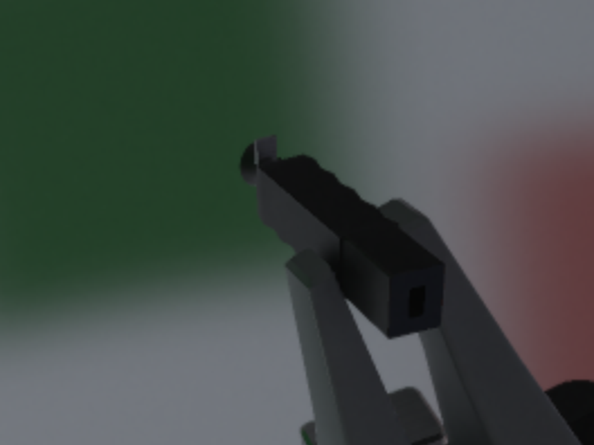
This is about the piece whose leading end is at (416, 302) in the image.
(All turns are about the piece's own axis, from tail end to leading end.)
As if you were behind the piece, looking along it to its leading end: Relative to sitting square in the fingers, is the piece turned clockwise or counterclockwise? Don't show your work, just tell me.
counterclockwise
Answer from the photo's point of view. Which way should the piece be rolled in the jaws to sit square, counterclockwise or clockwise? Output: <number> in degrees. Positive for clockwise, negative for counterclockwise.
-19.7
